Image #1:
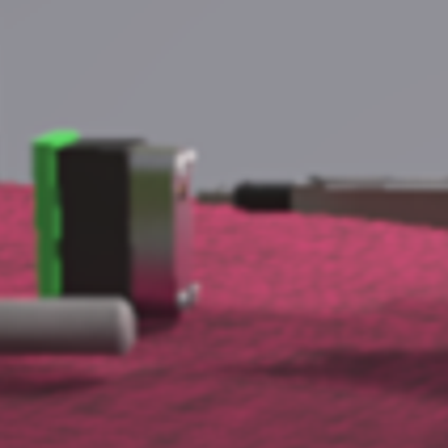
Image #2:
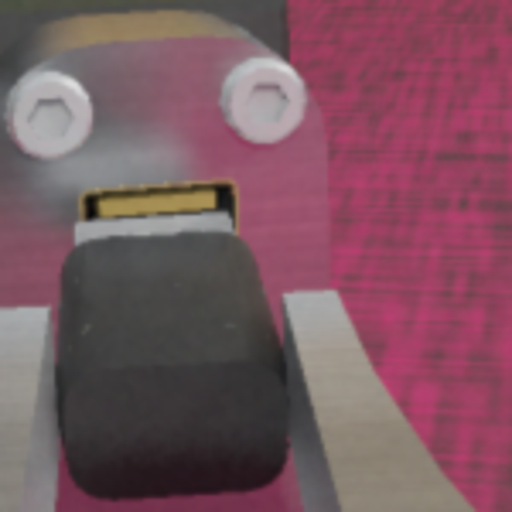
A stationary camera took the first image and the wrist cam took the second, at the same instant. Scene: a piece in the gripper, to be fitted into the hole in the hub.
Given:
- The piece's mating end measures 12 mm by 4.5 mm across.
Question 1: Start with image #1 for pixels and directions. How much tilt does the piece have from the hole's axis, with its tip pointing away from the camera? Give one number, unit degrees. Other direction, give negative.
8

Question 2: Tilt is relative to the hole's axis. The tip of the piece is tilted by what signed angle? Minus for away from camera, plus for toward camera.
-8°

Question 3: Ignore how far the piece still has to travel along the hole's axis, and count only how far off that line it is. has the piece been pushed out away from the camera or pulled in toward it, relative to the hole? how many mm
pulled in toward the camera, 2 mm

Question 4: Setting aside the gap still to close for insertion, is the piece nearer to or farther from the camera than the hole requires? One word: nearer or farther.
nearer
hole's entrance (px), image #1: (182, 193)
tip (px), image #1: (202, 195)
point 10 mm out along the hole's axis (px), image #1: (214, 193)
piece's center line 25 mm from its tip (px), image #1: (279, 197)
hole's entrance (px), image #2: (159, 217)
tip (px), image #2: (153, 244)
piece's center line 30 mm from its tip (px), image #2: (170, 378)
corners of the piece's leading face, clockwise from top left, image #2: (75, 221), (228, 211), (231, 266), (79, 276)
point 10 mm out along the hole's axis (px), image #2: (182, 252)
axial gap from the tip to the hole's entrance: 6 mm
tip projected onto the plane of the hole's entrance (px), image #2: (140, 222)
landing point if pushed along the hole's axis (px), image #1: (182, 194)
